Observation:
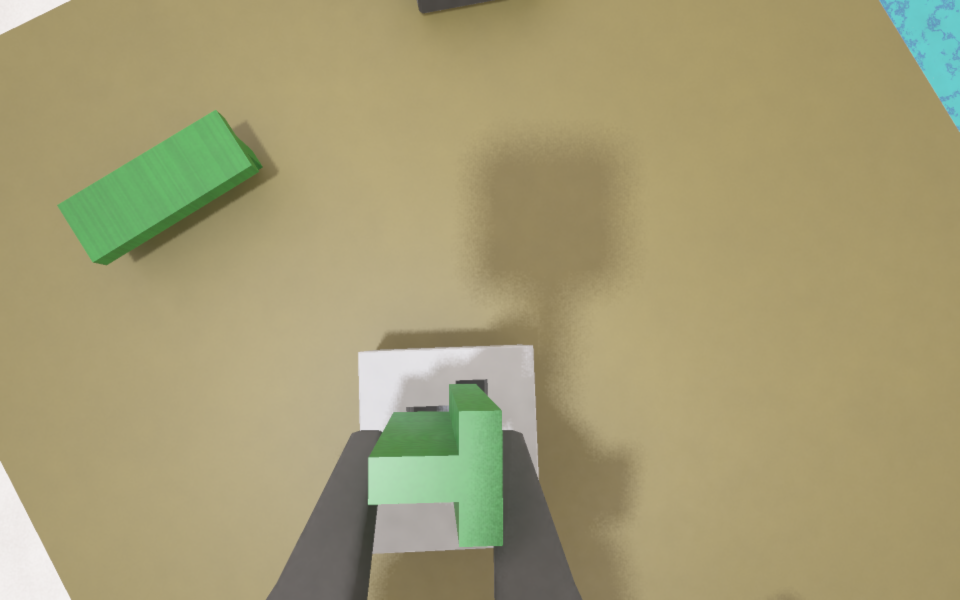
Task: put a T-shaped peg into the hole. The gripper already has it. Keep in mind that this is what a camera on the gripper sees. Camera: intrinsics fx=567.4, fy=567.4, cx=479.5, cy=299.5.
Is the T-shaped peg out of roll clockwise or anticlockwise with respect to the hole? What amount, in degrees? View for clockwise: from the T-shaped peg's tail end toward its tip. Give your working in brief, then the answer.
Across its tip, its midline runs from (393,426) to (475,425)
Matched to the hole, that would run from (393,427) to (475,423)
So it's rolled about 2° clockwise
Answer: 2° clockwise
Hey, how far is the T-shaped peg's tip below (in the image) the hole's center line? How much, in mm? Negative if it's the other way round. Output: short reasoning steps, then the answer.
Tip at (434,425), hole at (447,422)
Gap along the axis ≈ 14.7 mm
Pushed straight in, it lands at (437,417)
Its miss has a component of 4.7 px toward the top of the picture
Scale that way ≈ 3.71 px/mm
Offset = 4.7 / 3.71 = 1.3 mm
Answer: -1.3
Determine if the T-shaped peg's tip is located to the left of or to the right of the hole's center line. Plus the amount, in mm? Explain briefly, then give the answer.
Tip at (434,425), hole at (447,422)
Gap along the axis ≈ 14.7 mm
Pushed straight in, it lands at (437,417)
Its miss has a component of 10.7 px to the left
Scale that way ≈ 3.67 px/mm
Offset = 10.7 / 3.67 = 2.9 mm
Answer: 2.9 mm left
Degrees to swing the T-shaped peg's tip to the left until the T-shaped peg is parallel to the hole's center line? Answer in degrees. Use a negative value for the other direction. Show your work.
Tip at (434,425)
50 mm back along its center line: (436,472)
If it were straight, that would be at (420,472)
The difference has a component of 15.2 px to the right
At about 6.28 px/mm, that's 15.2 / 6.28 = 2.4 mm
Its tail end leans asin(2.4 / 50) = 3° that way, so its tip points to the left
Answer: -3
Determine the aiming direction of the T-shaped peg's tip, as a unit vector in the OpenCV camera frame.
[-0.08, 0.07, 0.99]
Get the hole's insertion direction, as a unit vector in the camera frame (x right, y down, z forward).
[-0.03, 0.07, 1.00]
